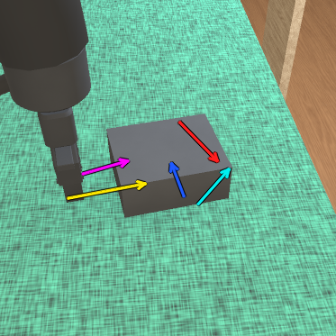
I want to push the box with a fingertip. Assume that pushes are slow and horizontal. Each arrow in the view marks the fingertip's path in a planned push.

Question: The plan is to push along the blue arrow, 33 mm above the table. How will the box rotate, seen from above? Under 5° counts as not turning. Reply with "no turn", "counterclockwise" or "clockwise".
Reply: no turn
